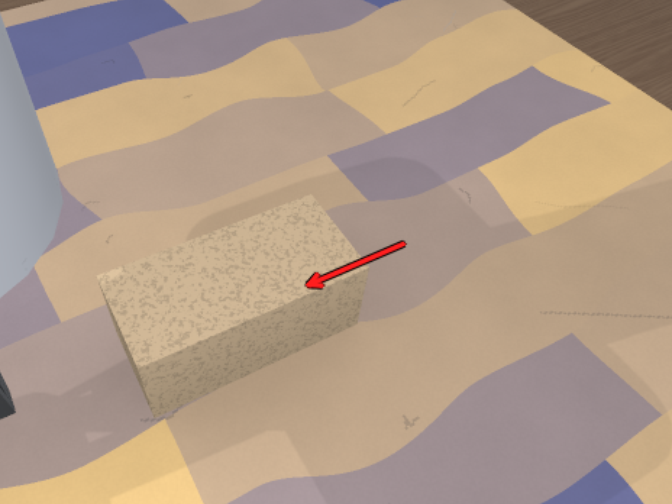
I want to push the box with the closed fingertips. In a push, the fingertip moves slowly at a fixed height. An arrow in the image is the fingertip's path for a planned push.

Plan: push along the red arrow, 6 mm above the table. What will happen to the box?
It slides along with almost no turn.
